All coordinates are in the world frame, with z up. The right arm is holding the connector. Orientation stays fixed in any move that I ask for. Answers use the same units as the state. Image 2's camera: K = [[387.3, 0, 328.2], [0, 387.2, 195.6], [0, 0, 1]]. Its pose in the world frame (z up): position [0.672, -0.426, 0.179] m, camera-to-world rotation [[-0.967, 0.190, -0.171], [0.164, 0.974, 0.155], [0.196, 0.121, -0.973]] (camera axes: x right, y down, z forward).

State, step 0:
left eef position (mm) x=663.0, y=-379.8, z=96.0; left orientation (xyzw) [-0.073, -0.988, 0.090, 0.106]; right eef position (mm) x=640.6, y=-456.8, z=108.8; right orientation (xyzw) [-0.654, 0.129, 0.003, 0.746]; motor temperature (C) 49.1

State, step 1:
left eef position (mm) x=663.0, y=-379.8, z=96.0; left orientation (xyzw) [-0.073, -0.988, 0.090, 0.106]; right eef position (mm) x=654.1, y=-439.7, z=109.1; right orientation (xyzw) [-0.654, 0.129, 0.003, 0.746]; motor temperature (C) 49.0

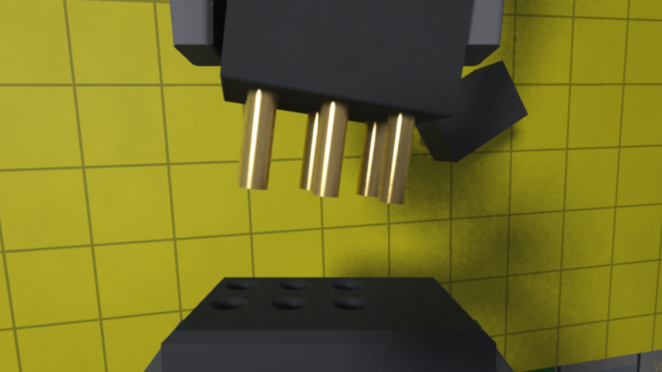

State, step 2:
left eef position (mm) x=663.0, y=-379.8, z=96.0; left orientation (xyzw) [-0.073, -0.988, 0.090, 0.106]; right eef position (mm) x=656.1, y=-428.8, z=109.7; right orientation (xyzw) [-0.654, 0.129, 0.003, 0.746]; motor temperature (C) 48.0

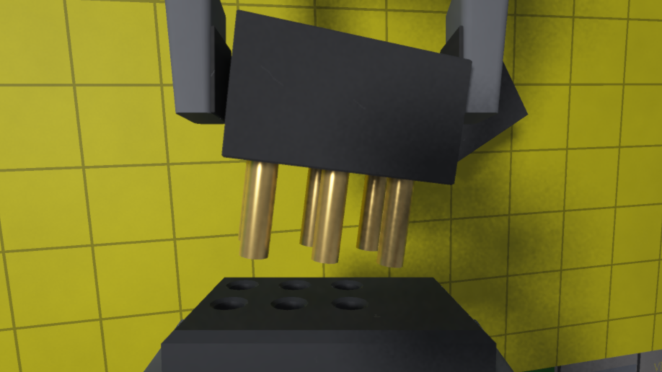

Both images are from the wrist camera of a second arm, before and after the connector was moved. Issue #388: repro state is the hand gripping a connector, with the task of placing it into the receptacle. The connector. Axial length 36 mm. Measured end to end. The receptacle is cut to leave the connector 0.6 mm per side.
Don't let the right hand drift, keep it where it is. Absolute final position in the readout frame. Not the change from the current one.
x=656.1, y=-428.8, z=109.7
